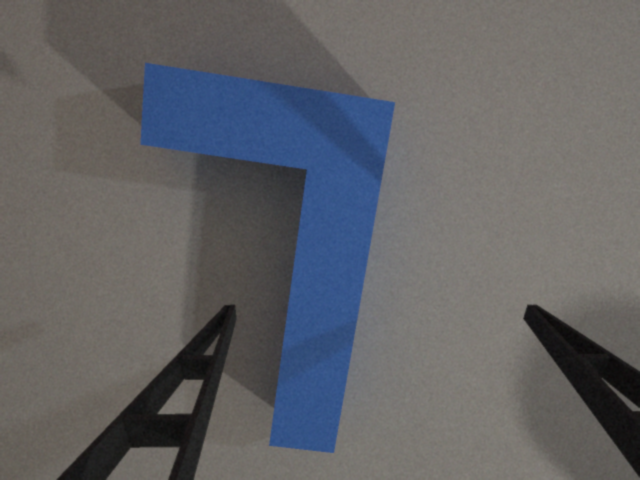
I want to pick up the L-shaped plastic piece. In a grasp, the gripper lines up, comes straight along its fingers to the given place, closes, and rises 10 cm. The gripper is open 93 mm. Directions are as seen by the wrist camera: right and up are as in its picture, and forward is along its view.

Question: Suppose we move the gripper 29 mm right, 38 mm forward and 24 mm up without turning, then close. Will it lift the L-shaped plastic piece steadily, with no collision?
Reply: No.
